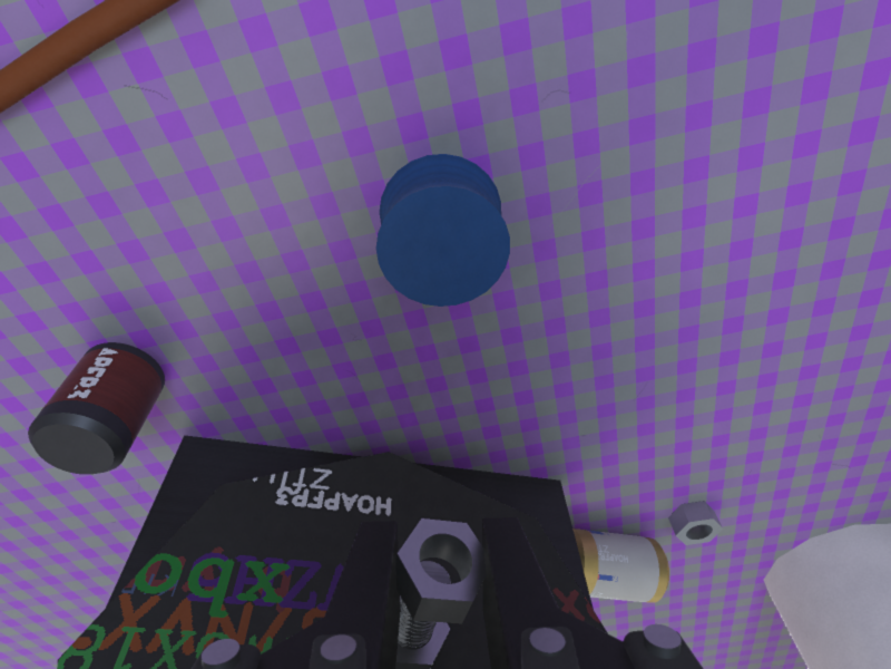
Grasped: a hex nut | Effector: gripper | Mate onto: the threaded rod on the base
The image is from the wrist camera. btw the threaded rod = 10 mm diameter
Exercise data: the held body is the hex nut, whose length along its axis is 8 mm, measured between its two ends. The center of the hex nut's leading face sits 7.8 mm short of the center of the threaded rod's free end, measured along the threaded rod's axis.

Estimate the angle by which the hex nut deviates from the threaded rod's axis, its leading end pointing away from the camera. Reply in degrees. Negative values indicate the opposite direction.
0
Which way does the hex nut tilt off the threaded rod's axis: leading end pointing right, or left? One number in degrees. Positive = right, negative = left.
0
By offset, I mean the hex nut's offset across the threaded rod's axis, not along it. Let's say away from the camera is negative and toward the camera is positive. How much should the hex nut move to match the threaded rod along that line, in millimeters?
-4.2 mm
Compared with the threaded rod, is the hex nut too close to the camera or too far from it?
Too close
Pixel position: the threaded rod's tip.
(429, 581)
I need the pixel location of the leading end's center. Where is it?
(436, 581)
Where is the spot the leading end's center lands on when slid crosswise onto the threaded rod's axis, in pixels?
(437, 560)
